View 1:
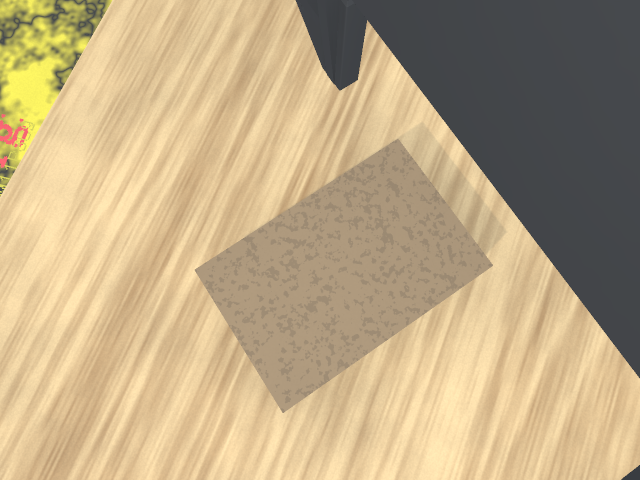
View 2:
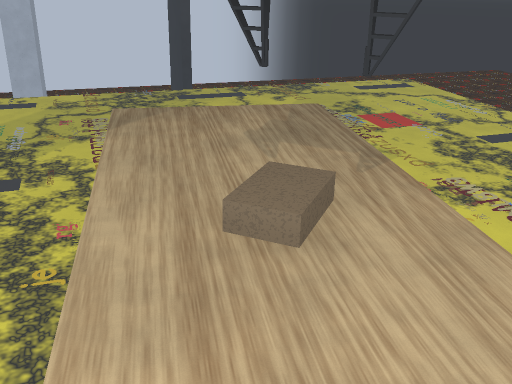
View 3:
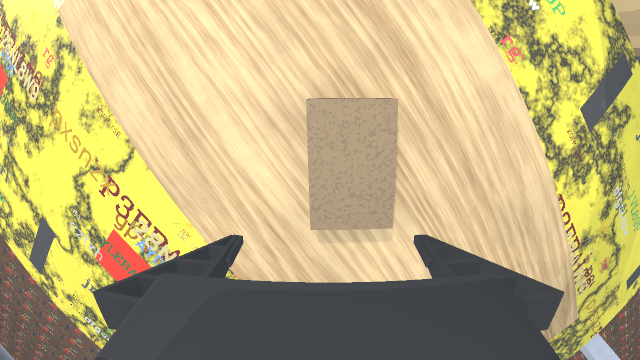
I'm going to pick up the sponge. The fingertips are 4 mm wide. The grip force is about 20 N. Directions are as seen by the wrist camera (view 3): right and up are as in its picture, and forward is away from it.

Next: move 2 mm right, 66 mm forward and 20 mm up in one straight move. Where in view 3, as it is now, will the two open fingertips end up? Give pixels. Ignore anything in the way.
(270, 189) and (386, 189)

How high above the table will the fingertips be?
51 mm

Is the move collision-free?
Yes
